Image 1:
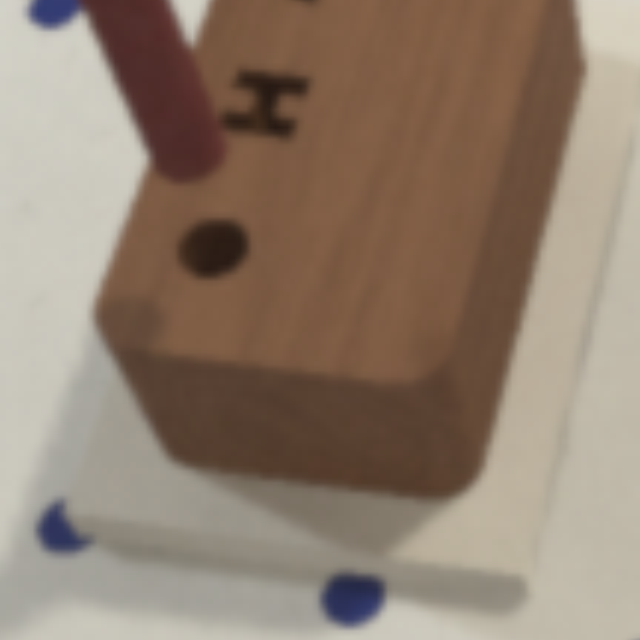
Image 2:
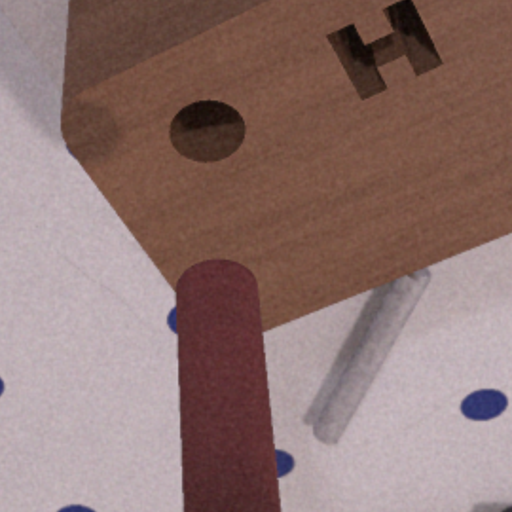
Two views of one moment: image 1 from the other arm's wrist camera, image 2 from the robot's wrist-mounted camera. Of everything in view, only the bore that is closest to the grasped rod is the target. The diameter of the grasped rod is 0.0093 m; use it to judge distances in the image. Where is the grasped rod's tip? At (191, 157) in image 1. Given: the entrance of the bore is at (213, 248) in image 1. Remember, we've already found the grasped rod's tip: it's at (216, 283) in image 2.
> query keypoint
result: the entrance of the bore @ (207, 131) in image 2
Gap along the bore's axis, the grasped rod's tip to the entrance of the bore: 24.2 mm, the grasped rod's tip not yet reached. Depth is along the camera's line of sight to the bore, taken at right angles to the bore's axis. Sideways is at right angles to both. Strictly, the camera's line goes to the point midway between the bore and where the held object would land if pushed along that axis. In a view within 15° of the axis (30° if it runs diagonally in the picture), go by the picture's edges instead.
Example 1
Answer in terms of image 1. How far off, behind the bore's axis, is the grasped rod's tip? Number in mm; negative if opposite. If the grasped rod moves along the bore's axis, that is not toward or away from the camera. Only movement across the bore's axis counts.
-3.5
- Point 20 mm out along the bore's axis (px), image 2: (214, 233)
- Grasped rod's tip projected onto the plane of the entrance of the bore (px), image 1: (235, 262)
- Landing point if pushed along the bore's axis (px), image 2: (207, 157)
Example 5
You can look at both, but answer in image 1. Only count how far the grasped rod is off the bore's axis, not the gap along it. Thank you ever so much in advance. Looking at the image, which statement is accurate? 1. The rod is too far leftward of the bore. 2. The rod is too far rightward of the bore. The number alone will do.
2
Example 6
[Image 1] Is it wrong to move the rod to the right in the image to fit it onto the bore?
Yes
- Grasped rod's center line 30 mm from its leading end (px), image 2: (230, 489)
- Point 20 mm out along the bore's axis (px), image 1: (176, 161)
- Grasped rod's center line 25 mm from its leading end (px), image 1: (137, 28)
